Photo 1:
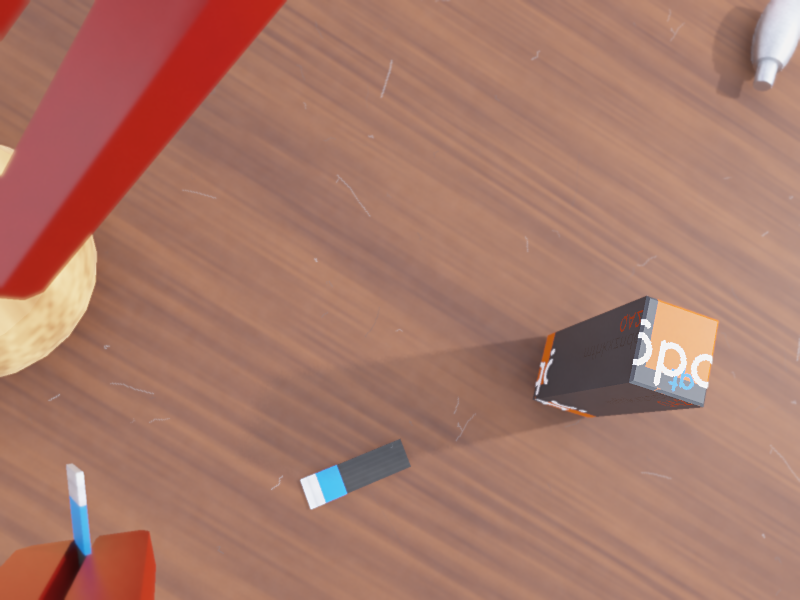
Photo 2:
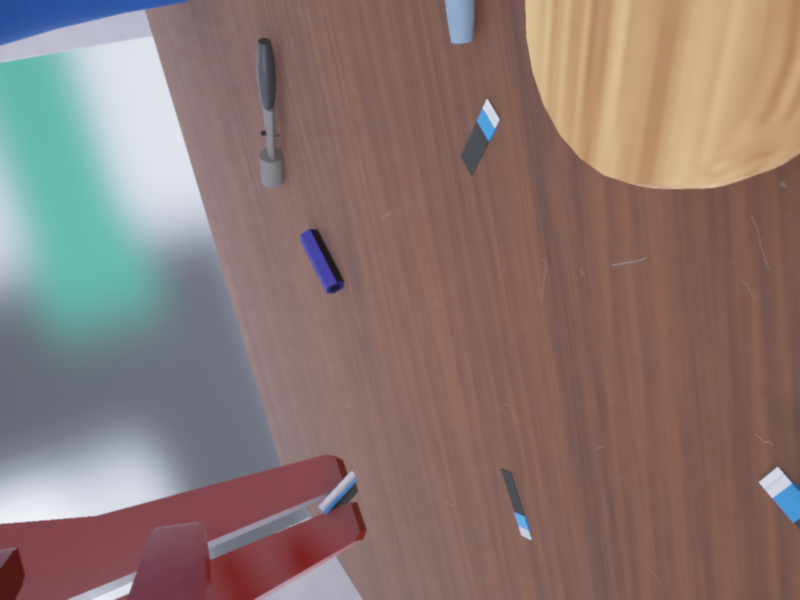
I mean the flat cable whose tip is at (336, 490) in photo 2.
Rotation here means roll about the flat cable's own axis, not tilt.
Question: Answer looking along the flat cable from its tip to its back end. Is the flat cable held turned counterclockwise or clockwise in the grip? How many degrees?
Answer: 27 degrees counterclockwise
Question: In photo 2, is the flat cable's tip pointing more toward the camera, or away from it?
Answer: Toward
